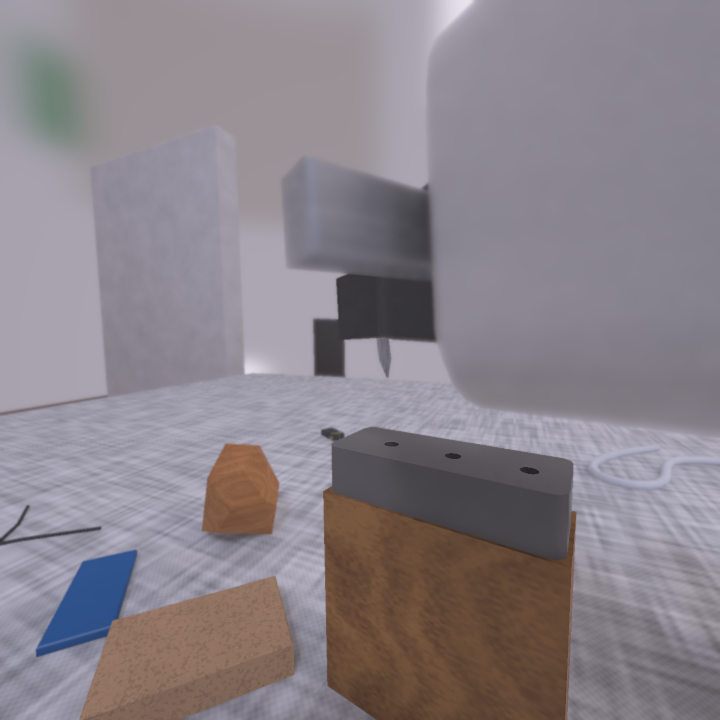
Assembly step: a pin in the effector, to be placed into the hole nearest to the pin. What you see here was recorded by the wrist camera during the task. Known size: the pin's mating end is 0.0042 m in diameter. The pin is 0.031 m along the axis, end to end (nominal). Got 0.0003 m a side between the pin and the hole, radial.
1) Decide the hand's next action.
Swing the pin's top 7 degrees right and 5 degrees away from the camera, pivoting on its lower end. Shift the pin 1 mm right and 2 mm toward the camera. Then push it straight in.
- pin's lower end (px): (387, 378)
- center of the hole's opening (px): (391, 444)
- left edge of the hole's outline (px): (384, 444)
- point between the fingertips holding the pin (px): (372, 309)
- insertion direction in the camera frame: [0.01, 1.00, 0.09]
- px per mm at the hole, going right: 3.0
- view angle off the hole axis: 72 degrees
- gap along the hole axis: 22 mm
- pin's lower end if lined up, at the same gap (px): (391, 378)
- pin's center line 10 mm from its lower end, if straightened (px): (387, 347)
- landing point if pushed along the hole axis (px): (387, 442)
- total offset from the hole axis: 2 mm
